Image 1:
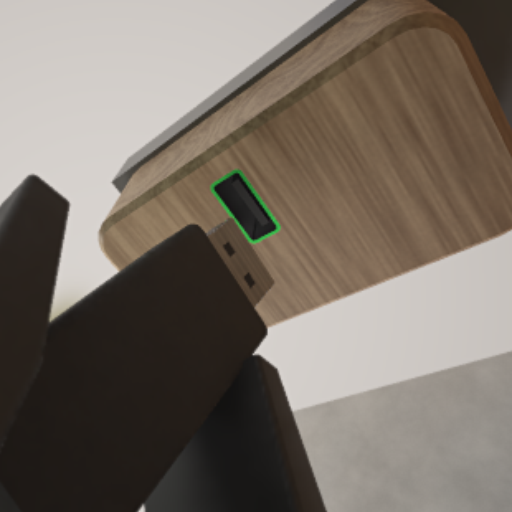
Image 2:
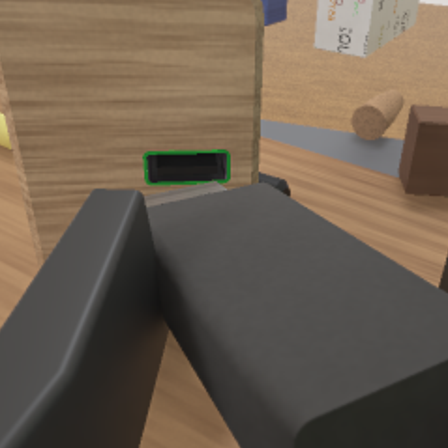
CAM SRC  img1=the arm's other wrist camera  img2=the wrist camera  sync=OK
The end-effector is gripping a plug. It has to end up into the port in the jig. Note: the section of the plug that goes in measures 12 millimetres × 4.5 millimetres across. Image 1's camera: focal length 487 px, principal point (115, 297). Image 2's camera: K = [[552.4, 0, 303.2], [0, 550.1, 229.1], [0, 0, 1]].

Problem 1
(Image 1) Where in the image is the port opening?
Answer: (245, 207)

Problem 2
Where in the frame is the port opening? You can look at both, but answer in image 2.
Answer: (187, 167)

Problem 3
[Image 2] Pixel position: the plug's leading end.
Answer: (178, 203)

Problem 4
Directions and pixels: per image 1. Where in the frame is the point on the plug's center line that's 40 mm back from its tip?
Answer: (77, 417)

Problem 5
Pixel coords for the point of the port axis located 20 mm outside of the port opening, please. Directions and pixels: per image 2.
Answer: (194, 236)

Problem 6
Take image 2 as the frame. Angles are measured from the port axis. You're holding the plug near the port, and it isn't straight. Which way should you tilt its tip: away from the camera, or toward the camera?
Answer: toward

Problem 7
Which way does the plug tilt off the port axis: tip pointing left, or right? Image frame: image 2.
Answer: Left

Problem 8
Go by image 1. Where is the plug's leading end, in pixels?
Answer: (243, 255)

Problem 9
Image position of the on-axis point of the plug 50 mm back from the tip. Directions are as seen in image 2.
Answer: (398, 420)

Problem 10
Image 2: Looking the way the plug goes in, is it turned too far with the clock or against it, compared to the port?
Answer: Against it

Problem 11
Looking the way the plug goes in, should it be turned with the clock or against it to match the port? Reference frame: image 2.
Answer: With it

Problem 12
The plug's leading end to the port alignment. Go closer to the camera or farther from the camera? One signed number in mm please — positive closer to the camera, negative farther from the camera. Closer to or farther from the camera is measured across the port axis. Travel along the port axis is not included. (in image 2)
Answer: -0.5

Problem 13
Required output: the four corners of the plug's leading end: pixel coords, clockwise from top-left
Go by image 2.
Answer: (132, 197), (216, 180), (219, 209), (138, 228)

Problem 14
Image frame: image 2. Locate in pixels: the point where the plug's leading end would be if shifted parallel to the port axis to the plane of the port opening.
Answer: (175, 165)

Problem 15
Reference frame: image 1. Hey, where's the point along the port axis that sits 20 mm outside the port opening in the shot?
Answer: (233, 273)

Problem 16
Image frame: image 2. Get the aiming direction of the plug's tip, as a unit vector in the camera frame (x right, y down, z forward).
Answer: [-0.48, -0.33, 0.81]

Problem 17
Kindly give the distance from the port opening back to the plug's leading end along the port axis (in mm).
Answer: 12.2 mm

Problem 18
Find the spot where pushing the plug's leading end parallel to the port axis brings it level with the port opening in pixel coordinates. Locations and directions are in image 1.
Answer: (249, 217)

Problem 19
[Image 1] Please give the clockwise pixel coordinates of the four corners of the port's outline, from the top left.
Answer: (212, 187), (237, 171), (278, 228), (252, 241)

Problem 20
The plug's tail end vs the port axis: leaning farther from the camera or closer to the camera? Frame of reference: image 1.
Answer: Closer

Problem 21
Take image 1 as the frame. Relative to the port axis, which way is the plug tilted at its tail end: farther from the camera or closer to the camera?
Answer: Closer

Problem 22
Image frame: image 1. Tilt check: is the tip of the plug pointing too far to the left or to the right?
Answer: right

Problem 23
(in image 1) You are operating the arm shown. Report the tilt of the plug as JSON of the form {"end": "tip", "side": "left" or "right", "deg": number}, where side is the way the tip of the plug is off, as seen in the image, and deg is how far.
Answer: {"end": "tip", "side": "right", "deg": 19}

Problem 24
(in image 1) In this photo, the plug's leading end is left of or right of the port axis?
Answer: Right

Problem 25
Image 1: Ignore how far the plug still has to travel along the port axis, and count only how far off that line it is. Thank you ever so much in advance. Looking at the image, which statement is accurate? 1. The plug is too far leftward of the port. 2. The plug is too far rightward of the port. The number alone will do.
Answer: 2
